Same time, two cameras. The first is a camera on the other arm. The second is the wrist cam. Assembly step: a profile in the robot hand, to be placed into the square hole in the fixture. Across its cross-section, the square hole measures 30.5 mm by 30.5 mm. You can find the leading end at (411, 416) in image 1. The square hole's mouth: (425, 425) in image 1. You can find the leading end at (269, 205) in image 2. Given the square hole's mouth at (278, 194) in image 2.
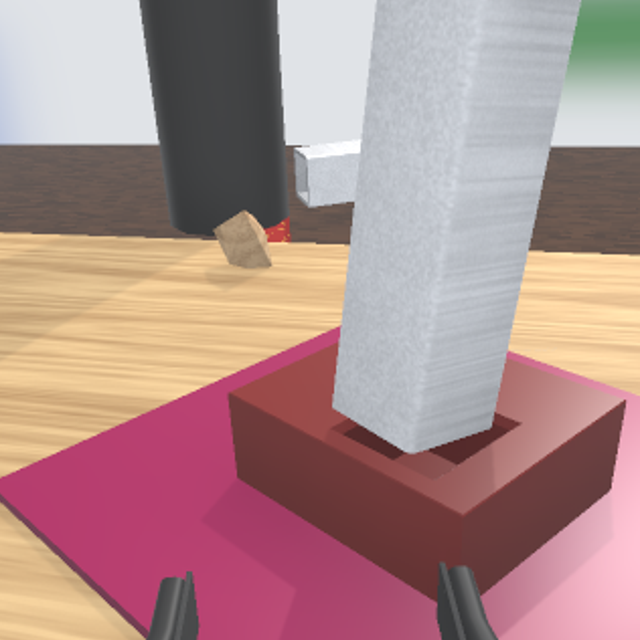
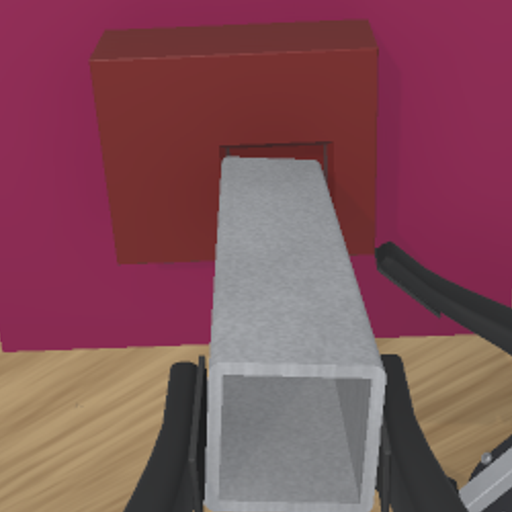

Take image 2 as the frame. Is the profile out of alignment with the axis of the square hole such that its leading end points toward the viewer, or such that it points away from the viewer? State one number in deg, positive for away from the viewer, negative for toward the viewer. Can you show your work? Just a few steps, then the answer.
If it were straight, the profile would be seen about 28° from end-on
It's seen about 19° from end-on
Its rear end leans 28 - 19 = 9° toward the viewer, so its leading end points away from the viewer
Answer: 9
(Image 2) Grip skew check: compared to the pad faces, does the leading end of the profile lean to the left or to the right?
left
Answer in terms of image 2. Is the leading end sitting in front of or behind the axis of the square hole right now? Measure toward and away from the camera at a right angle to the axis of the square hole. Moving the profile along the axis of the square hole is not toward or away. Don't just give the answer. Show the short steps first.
Image 2: leading end at (269, 205), square hole at (278, 194)
Image 1: leading end at (411, 416), square hole at (425, 425)
Let g be the gap along the axis, d the offset away from image 2's camera, and s the offset to the right in image 2
s ≈ -2.9 mm
In image 2 it looks 3.2 mm out along the axis: 0.46 g + 0.89 d + 0.01 s = 3.2
In image 1 it looks 2.4 mm out along the axis: 0.85 g - 0.4 d - 0.34 s = 2.4
Solving: g = 2.7 mm, d = 2.2 mm
Answer: behind
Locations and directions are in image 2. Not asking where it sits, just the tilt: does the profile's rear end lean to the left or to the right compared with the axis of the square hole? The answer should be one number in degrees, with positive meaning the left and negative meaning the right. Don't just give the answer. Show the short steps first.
Leading end at (269, 205)
50 mm back along its center line: (275, 269)
If it were straight, that would be at (270, 296)
The difference has a component of 5.7 px to the right
At about 3.92 px/mm, that's 5.7 / 3.92 = 1.5 mm
Its rear end leans asin(1.5 / 50) = 2° that way, so its leading end points to the left
Answer: -2
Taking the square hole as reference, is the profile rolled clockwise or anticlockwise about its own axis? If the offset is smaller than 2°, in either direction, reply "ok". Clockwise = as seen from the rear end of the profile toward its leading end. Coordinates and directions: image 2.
clockwise
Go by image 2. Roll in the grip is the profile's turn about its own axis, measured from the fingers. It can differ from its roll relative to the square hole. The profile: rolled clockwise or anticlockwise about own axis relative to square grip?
clockwise
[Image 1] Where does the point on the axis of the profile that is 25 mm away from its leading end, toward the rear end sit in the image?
(425, 323)
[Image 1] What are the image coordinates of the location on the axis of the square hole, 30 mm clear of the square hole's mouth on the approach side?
(428, 318)
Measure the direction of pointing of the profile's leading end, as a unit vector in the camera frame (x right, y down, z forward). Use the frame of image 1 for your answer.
[-0.08, 0.89, 0.45]
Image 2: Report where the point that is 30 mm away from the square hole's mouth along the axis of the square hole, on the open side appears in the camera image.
(280, 243)
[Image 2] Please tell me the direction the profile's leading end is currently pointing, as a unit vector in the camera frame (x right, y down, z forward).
[-0.03, -0.32, 0.95]
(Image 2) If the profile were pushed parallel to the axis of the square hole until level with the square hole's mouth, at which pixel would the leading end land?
(269, 201)
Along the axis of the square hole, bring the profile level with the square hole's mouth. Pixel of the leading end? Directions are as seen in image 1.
(410, 425)
